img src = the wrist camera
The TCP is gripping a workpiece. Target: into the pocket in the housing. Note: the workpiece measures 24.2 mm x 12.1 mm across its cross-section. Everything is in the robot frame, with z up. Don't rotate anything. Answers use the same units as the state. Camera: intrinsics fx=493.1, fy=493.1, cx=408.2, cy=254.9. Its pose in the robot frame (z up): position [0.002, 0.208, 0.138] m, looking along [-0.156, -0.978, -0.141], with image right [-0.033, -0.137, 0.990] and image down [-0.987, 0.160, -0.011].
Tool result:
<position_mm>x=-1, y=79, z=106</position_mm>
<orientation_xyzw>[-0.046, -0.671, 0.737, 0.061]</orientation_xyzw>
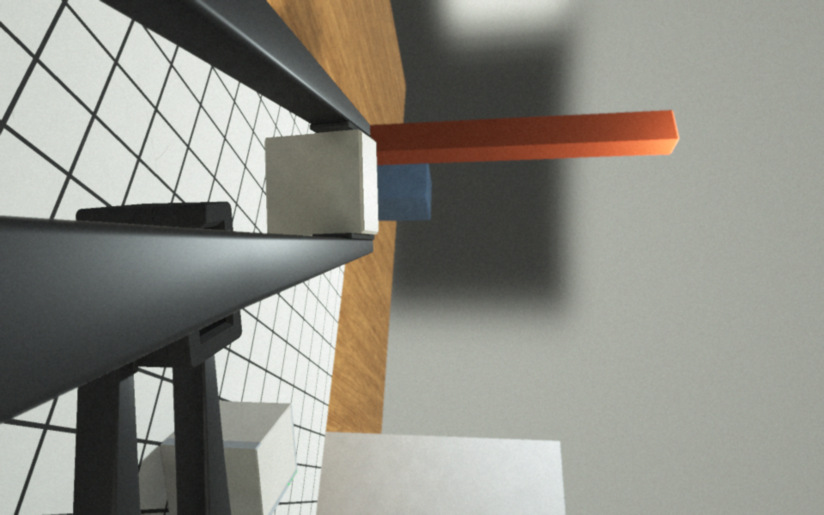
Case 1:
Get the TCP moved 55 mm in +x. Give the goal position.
x=54, y=79, z=106
